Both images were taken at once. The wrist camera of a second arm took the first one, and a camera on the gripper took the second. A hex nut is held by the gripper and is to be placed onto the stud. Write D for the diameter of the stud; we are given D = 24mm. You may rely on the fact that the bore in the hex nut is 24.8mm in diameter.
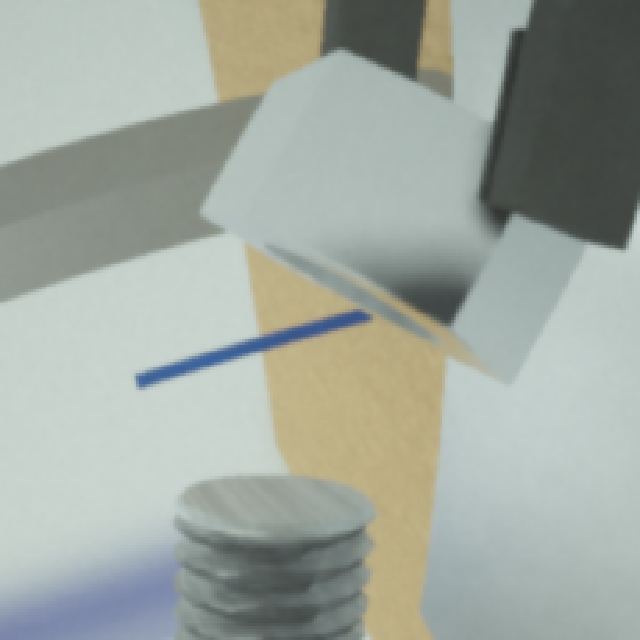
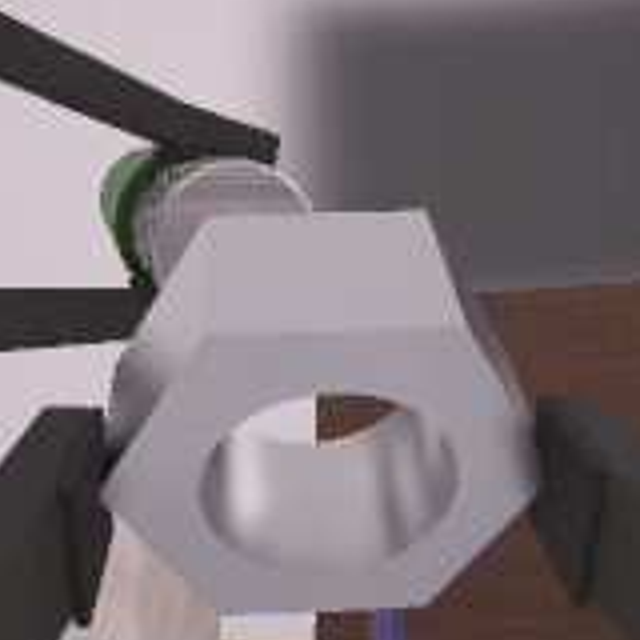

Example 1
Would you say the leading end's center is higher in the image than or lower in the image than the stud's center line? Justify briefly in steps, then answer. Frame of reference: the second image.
Leading end at (313, 361), stud at (237, 247)
Gap along the axis ≈ 23.6 mm
Pushed straight on, it lands at (271, 325)
Its miss has a component of 79.2 px down in the image
Scale that way ≈ 7.37 px/mm
Offset = 79.2 / 7.37 = 10.7 mm
Answer: lower
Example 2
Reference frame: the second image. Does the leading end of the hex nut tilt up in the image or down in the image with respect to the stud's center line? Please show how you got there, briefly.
Leading end at (313, 361)
20 mm back along its center line: (329, 489)
If it were straight, that would be at (365, 405)
The difference has a component of 88.4 px down in the image
At about 10.08 px/mm, that's 88.4 / 10.08 = 8.8 mm
Its rear end leans asin(8.8 / 20) = 26° that way, so its leading end points up in the image
Answer: up
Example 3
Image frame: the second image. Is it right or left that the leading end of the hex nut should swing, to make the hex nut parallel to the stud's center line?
left
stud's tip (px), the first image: (275, 495)
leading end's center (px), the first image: (353, 293)
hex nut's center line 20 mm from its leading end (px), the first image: (429, 158)
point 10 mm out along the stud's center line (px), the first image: (277, 409)
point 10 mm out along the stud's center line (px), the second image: (251, 254)
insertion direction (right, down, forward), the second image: [-0.21, 0.00, 0.98]
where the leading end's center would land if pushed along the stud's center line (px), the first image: (345, 482)
